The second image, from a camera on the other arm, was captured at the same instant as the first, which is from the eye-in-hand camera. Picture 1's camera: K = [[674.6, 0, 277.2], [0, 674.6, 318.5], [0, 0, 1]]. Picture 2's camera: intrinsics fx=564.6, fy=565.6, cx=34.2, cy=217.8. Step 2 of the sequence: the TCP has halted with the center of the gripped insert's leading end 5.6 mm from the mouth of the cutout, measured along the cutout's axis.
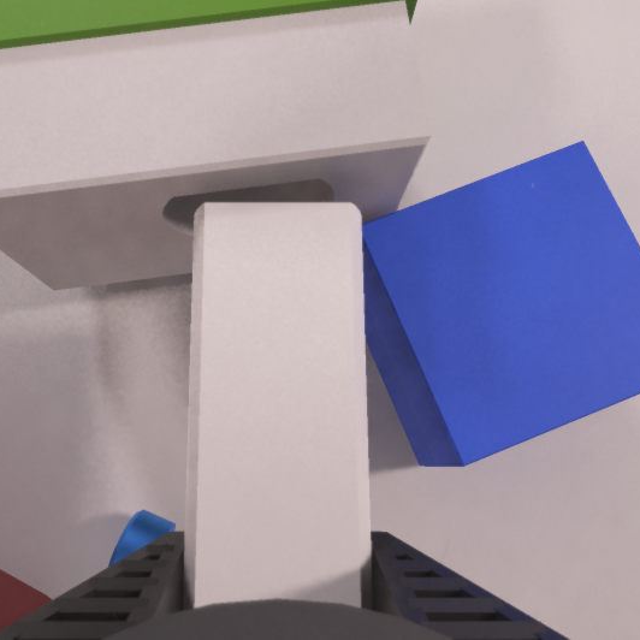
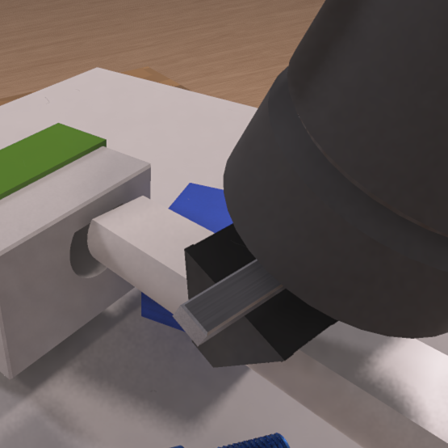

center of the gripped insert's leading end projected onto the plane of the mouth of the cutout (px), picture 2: (108, 221)
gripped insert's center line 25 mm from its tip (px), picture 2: (163, 254)
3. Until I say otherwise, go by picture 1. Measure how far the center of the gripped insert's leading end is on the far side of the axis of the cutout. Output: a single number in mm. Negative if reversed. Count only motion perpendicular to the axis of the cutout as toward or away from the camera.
-5.9
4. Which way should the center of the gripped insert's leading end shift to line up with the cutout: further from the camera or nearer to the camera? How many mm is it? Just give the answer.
5.9 mm further
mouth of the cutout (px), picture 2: (100, 239)
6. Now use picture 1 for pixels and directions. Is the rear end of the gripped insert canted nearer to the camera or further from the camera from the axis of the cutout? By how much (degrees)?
1° nearer
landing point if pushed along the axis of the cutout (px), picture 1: (274, 194)
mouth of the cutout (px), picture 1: (249, 208)
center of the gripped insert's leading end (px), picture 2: (118, 226)
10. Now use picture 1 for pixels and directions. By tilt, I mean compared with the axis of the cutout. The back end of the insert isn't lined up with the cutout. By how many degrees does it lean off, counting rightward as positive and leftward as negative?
-7°
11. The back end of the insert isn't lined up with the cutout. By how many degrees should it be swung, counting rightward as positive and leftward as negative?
+7°
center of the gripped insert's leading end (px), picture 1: (277, 220)
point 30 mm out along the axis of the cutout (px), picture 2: (159, 269)
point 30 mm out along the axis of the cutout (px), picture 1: (268, 354)
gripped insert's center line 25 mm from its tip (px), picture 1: (277, 349)
